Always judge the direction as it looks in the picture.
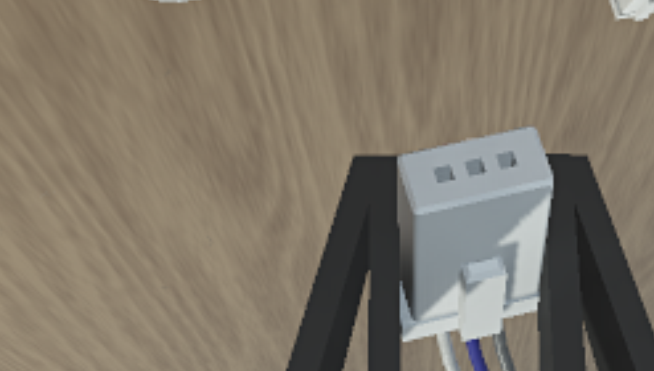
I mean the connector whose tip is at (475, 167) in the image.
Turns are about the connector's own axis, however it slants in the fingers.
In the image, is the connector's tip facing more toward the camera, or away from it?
toward

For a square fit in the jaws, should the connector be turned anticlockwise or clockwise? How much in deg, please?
clockwise, 14°
